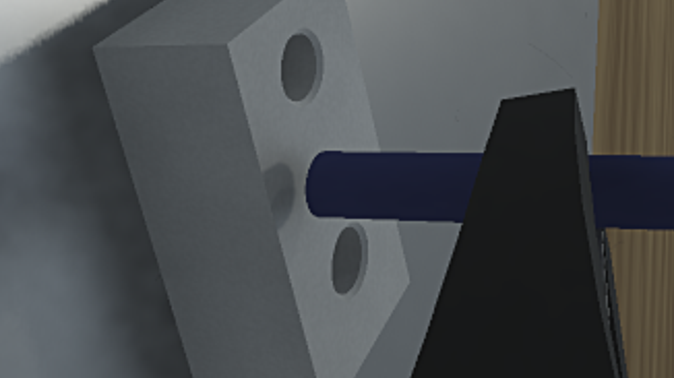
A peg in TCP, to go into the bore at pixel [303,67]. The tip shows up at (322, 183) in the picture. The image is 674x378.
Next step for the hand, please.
Move the peg 15.2 mm up in the image. Then guide it straight in.

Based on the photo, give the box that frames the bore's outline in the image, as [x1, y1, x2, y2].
[284, 33, 320, 101]

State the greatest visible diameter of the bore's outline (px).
68 px

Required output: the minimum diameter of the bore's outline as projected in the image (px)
37 px

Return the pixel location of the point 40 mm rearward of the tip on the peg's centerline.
(615, 191)

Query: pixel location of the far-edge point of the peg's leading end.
(338, 182)

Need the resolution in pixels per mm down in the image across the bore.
7.4

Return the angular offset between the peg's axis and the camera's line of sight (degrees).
59 degrees

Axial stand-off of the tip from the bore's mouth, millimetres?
4.2 mm

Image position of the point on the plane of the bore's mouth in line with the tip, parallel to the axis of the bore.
(295, 183)

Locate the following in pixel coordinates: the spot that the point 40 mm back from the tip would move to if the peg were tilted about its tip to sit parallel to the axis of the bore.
(615, 191)

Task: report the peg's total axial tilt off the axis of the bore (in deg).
0 degrees
